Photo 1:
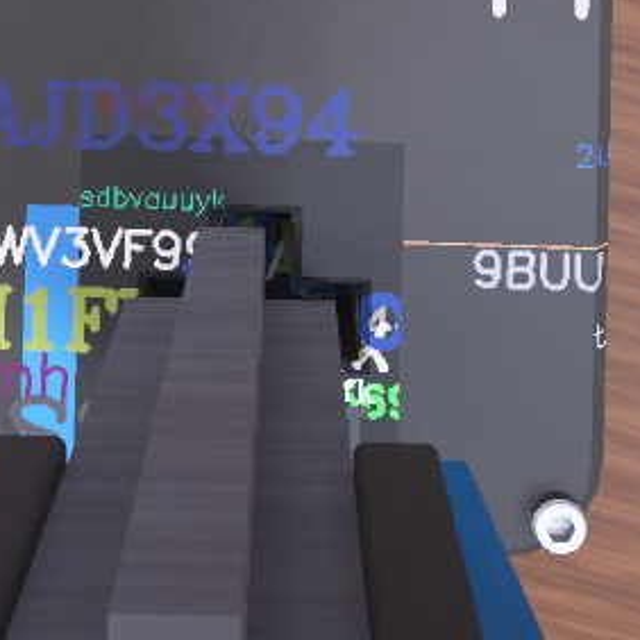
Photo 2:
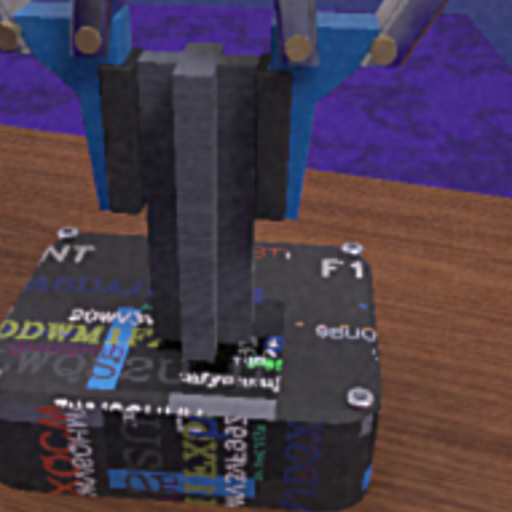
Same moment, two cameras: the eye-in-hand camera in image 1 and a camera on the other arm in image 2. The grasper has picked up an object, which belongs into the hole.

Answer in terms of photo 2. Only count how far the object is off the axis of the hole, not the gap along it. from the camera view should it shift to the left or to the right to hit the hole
to the right
